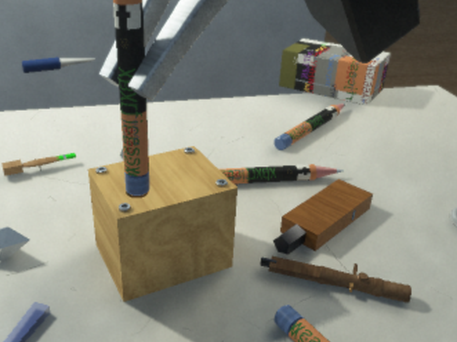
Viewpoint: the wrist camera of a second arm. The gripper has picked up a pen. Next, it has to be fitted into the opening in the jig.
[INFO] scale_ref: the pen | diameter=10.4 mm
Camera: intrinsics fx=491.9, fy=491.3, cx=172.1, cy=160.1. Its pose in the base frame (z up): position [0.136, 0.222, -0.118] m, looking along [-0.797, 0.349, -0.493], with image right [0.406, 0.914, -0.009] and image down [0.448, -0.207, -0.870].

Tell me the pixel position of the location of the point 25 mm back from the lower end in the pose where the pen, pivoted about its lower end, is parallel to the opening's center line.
(135, 138)
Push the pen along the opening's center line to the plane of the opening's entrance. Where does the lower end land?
(138, 208)
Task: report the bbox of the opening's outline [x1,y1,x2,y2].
[125, 185, 149, 198]
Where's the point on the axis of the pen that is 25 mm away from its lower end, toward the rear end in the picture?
(135, 138)
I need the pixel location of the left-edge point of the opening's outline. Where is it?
(125, 192)
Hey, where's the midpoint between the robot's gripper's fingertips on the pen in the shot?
(125, 87)
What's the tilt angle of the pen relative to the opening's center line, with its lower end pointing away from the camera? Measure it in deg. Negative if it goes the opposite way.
0.0
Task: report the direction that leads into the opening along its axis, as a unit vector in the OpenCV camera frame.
[0.01, 0.87, 0.49]
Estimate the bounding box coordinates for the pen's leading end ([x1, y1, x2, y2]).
[128, 185, 147, 195]
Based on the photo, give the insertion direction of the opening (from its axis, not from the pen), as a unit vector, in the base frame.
[0.00, 0.00, -1.00]
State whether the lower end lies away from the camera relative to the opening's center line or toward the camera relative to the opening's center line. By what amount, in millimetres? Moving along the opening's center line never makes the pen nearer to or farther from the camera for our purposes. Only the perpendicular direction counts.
13.7 mm toward
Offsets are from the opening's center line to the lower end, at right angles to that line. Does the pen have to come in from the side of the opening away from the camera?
No
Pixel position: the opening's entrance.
(137, 191)
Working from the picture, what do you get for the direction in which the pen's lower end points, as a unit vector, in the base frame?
[0.00, 0.00, -1.00]
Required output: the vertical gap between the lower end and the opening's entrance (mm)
9.5
